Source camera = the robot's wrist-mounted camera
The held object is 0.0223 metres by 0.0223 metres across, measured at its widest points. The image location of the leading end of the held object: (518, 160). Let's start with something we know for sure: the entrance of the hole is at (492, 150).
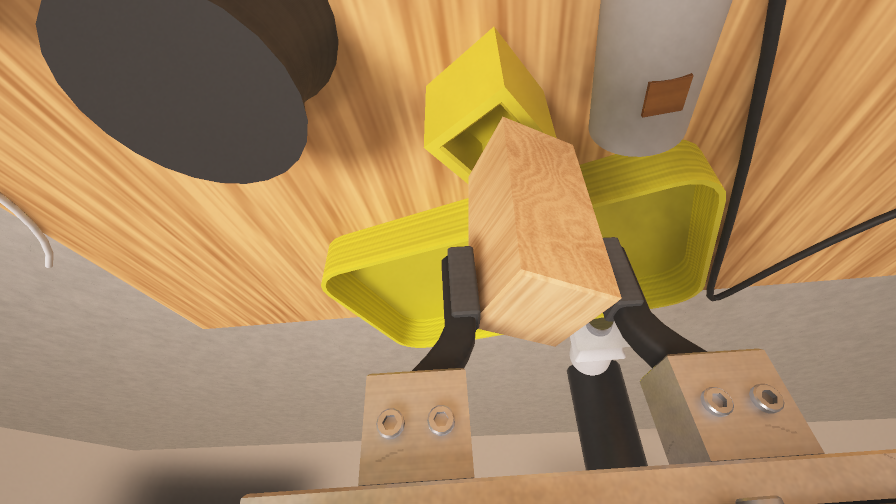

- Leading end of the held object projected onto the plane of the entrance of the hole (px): (514, 139)
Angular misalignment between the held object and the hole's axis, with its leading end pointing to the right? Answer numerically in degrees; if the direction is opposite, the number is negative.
1
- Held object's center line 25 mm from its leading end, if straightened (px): (529, 226)
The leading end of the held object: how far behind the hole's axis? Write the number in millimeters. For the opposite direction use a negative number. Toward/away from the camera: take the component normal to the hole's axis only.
-2.7
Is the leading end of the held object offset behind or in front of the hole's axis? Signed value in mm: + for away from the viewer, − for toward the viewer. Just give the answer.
-2.7
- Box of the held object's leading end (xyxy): [471, 118, 569, 195]
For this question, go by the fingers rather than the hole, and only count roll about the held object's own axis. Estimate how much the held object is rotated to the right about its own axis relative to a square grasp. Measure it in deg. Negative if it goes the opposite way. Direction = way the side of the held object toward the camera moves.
24
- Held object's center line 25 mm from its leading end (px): (527, 220)
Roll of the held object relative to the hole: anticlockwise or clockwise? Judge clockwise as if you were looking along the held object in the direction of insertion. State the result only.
Anticlockwise
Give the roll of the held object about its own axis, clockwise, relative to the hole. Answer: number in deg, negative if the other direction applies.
-26
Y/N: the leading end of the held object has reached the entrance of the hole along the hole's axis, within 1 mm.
No
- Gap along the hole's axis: 9.8 mm
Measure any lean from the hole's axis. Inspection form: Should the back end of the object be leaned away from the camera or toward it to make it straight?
The back end should be leaned 6° away from the camera.
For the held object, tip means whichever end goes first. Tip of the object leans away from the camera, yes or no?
Yes
